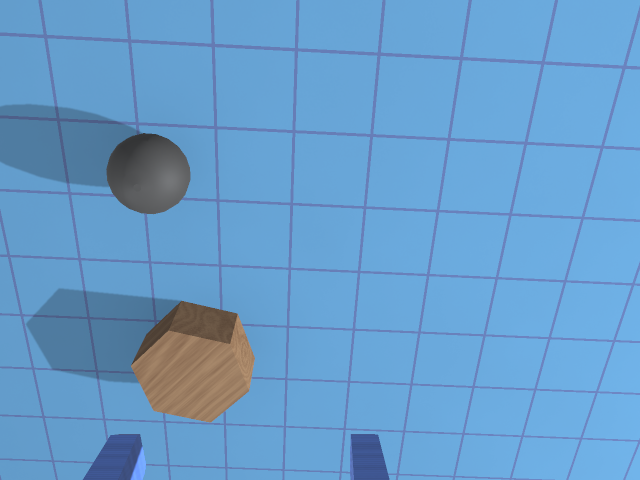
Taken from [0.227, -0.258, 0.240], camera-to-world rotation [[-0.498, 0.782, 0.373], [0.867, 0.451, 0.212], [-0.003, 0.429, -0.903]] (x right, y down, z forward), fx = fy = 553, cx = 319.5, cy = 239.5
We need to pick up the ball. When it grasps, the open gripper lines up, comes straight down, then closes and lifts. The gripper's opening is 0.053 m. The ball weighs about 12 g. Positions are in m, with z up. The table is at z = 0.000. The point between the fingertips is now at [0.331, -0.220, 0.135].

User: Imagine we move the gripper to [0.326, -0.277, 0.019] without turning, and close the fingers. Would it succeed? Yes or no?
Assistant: Yes

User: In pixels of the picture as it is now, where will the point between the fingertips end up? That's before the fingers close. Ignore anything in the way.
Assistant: [165, 178]
